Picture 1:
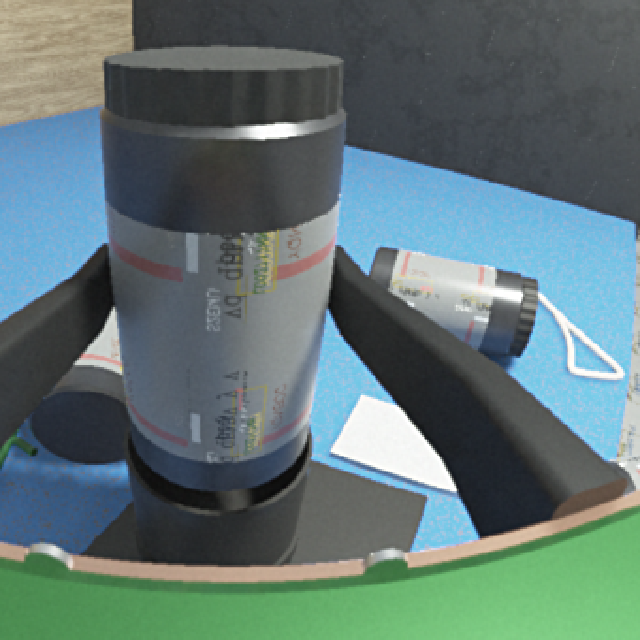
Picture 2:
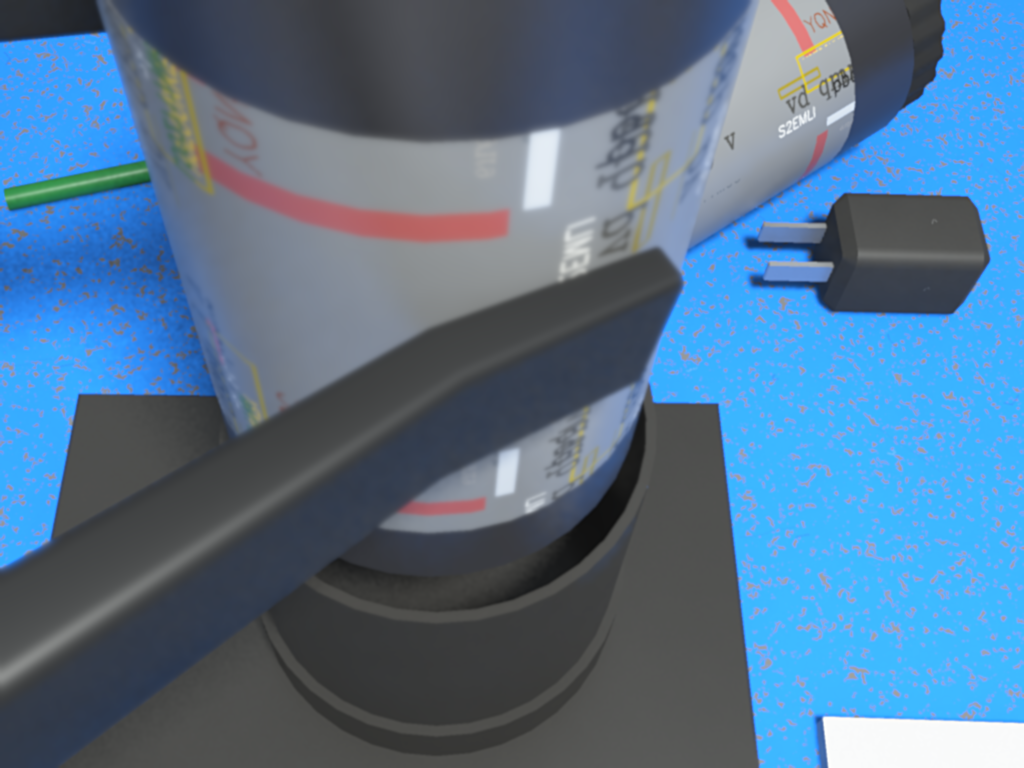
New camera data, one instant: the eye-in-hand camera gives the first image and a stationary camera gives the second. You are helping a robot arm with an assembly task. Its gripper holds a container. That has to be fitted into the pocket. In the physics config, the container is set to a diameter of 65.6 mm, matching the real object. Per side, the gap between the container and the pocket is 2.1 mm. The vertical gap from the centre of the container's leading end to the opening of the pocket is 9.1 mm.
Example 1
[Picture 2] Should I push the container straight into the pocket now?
Yes. It's lined up and straight, so guide it straight in.

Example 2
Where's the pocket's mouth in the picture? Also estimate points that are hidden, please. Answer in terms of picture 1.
(218, 437)

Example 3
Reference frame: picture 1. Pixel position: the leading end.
(219, 425)

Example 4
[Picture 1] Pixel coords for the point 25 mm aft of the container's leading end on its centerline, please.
(219, 376)

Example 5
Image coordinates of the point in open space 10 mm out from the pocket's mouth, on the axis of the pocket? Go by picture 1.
(218, 420)

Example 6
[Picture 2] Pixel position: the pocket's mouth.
(440, 415)

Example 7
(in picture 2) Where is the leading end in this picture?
(432, 391)

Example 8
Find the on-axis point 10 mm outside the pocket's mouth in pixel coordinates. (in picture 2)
(440, 384)

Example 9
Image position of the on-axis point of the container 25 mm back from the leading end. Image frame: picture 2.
(432, 302)

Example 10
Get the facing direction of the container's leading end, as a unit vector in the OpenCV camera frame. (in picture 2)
[-0.05, 0.51, 0.86]

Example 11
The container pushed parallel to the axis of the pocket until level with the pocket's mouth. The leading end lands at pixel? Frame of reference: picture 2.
(433, 418)

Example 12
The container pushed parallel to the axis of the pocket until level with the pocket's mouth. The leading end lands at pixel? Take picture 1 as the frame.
(218, 440)
